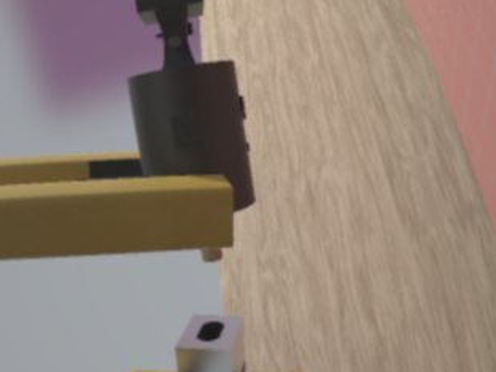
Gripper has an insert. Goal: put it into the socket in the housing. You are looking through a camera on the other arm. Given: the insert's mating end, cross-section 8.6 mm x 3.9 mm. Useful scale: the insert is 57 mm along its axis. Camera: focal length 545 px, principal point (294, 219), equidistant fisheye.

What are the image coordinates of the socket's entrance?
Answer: (210, 331)
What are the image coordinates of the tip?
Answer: (212, 256)
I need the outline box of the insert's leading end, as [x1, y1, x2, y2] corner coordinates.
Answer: [202, 249, 222, 262]
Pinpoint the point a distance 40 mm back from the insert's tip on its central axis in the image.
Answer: (177, 45)
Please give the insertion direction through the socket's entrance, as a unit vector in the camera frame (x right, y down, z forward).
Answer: [0.01, 0.97, 0.25]
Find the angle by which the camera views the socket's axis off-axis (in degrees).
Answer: 64°
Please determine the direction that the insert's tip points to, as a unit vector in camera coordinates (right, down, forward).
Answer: [0.14, 0.96, 0.24]
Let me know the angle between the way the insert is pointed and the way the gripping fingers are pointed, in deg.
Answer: 82°
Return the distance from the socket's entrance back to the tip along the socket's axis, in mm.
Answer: 16 mm
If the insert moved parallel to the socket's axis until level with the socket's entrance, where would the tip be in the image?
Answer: (217, 332)
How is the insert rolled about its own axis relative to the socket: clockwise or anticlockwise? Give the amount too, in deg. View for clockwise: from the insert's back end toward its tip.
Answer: anticlockwise, 14°
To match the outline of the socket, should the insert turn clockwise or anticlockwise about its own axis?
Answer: clockwise
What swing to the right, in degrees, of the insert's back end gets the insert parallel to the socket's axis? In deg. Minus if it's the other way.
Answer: 8
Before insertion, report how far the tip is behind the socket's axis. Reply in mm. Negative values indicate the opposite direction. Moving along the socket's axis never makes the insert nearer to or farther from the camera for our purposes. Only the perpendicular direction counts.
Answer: -1
